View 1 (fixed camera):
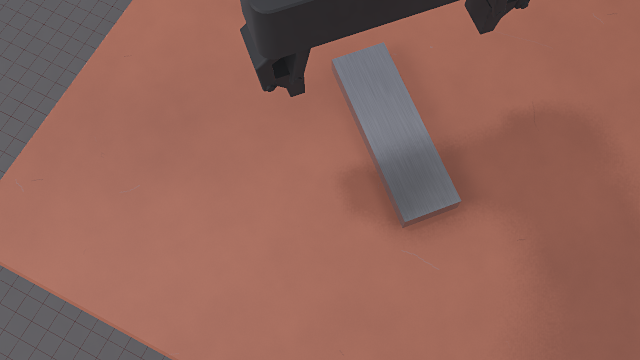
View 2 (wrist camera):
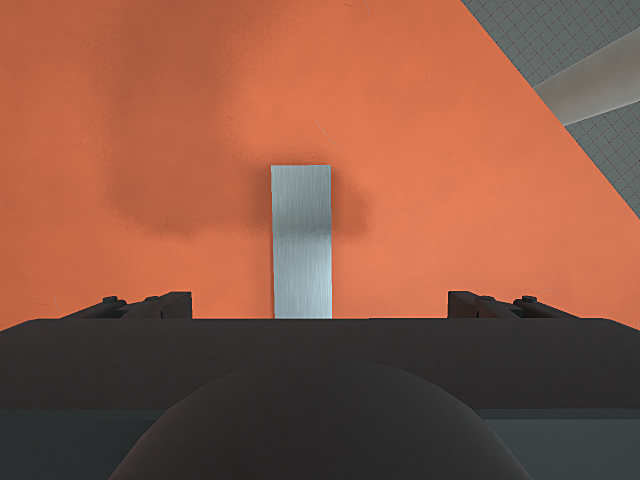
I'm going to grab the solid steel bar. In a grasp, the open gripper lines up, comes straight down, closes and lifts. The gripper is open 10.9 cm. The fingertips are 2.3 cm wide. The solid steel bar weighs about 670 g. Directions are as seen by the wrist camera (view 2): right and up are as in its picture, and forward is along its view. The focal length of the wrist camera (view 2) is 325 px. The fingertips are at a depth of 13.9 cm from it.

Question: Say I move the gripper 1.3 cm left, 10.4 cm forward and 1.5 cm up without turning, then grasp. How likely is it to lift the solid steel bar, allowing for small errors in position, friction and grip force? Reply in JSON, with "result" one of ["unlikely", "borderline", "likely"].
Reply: {"result": "likely"}

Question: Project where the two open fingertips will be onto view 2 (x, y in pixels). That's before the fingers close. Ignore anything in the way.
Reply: [229, 263] and [375, 263]
